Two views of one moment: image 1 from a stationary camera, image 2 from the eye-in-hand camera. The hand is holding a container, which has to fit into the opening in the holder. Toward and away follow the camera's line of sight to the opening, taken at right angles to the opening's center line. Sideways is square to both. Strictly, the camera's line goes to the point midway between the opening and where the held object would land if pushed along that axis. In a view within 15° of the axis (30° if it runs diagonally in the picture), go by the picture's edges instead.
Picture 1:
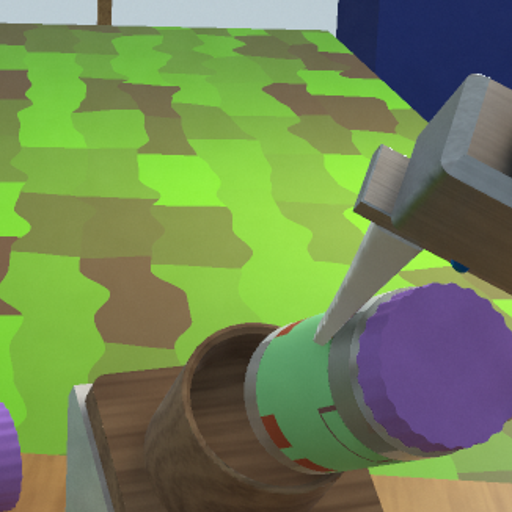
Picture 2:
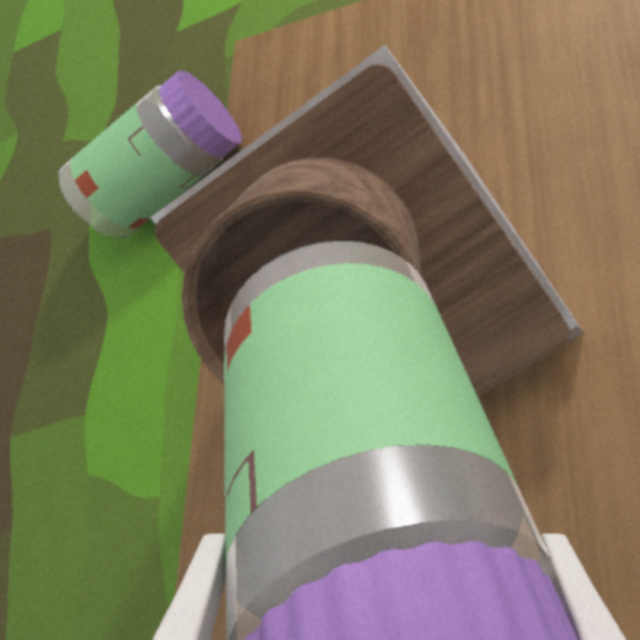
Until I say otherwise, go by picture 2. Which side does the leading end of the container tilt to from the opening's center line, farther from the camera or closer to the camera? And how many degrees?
Closer, 11 degrees
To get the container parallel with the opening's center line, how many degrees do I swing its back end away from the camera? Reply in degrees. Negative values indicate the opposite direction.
-11
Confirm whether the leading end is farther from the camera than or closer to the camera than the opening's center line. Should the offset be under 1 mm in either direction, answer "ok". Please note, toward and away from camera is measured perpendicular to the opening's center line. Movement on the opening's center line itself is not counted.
Closer
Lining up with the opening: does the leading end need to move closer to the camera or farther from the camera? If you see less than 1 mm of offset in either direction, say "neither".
Farther
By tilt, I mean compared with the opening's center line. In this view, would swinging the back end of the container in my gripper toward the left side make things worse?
No
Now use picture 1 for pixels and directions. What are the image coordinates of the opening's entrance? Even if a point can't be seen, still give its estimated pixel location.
(272, 405)
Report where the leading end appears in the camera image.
(309, 397)
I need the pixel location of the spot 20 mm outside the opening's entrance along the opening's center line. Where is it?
(294, 375)
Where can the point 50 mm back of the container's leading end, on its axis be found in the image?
(392, 378)
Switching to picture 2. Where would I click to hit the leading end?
(329, 323)
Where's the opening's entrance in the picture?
(301, 308)
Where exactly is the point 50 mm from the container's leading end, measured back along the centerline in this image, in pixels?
(373, 520)
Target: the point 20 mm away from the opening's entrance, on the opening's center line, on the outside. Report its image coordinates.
(287, 345)
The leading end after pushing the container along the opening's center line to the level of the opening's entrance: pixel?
(334, 304)
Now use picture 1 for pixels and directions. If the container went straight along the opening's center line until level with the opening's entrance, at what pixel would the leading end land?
(297, 413)
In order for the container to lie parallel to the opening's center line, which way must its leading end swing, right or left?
Right
